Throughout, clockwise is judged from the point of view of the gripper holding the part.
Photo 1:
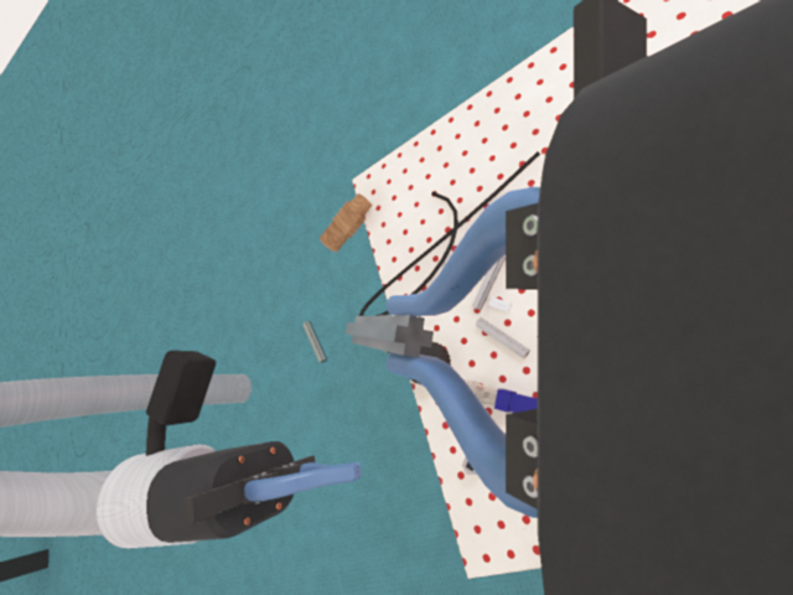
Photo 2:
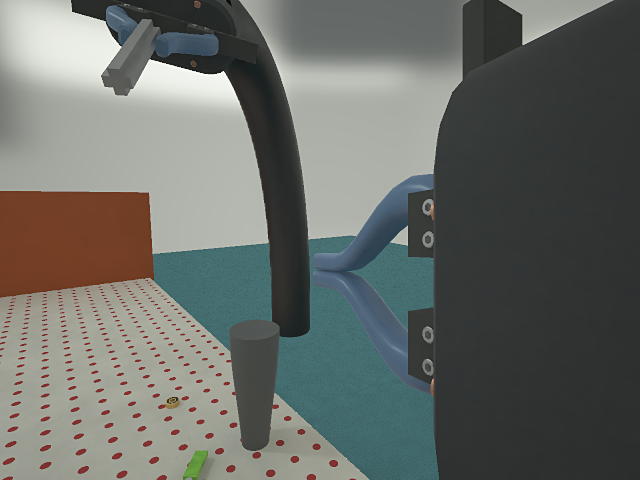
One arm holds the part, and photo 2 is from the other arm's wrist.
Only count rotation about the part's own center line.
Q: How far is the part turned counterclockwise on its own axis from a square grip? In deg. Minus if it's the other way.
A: -10
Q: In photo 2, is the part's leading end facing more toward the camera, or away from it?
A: Toward
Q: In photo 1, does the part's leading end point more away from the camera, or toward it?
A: Away
